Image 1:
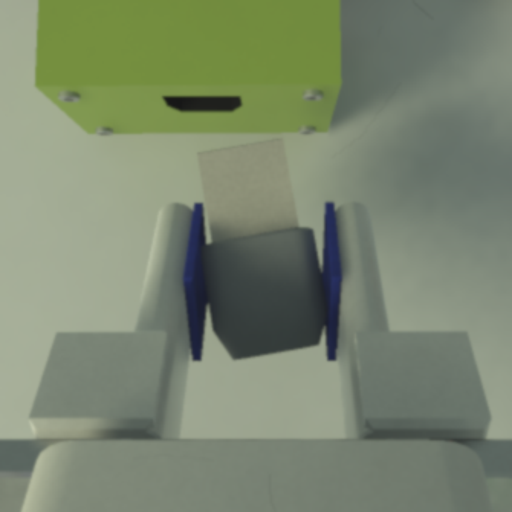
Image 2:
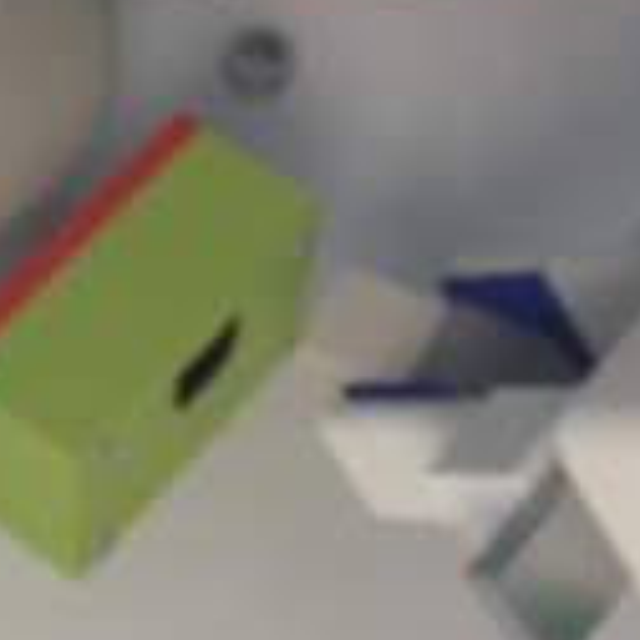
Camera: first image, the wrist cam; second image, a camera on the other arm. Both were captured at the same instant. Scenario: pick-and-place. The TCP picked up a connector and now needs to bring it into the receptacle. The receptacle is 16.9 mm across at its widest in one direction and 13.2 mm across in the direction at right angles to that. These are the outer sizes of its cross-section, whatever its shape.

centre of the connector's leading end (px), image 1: (241, 152)
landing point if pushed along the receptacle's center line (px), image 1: (241, 84)
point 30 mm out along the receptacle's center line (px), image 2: (356, 466)
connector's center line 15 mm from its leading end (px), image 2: (404, 365)

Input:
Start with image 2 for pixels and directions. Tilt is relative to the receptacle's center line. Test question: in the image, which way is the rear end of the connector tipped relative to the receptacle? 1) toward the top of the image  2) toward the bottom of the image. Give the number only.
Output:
1

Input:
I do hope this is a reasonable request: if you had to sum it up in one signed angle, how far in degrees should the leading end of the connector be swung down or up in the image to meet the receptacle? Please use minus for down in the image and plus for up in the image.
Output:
+9°
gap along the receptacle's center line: 14.0 mm

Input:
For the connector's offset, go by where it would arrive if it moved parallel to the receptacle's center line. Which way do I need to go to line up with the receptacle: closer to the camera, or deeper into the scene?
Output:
Deeper into the scene.

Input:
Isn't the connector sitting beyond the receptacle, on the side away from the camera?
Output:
No
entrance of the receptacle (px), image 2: (206, 366)
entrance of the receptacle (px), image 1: (204, 104)
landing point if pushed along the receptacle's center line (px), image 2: (245, 279)
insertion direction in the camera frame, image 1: [0.00, -0.99, 0.13]
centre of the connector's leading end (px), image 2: (317, 325)
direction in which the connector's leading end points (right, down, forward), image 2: [-0.87, -0.43, 0.24]

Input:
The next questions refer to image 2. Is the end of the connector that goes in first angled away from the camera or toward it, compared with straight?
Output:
toward

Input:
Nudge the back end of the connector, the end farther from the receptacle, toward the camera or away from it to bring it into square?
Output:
Toward the camera
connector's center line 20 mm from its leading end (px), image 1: (258, 250)

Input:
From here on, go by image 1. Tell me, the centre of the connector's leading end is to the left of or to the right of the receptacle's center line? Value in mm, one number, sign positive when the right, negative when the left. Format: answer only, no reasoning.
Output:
+7.9
